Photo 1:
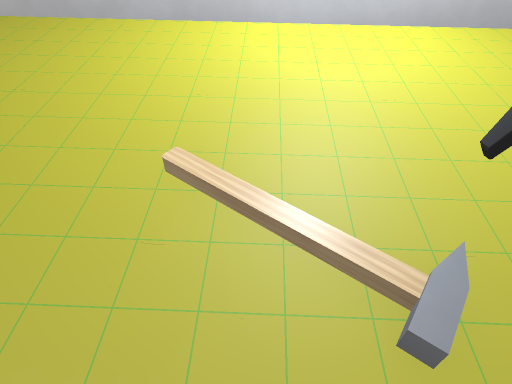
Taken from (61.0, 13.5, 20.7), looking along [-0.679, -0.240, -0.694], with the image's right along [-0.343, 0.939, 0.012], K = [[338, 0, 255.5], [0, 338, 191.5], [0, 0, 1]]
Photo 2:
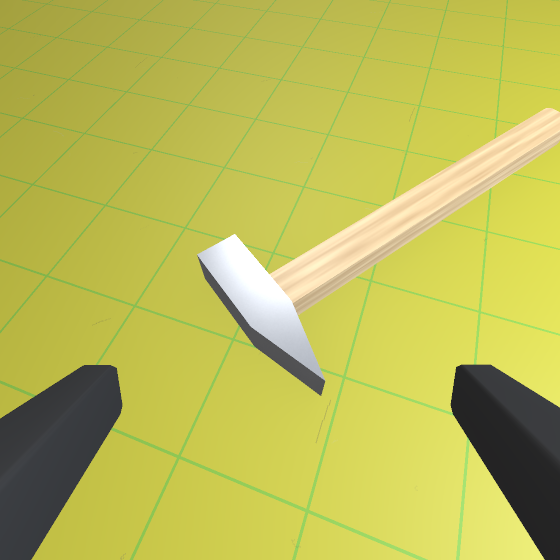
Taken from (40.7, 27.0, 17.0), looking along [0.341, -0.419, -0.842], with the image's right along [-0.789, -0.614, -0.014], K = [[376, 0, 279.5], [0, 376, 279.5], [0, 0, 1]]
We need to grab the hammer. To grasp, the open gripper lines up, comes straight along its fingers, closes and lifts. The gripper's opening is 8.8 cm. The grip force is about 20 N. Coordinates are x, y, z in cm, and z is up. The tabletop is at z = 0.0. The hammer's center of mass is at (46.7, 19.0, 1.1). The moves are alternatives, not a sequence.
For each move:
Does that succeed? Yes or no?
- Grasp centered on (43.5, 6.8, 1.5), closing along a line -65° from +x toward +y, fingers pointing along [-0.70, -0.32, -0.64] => No
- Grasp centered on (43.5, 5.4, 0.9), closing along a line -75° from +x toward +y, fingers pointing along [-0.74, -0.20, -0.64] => No
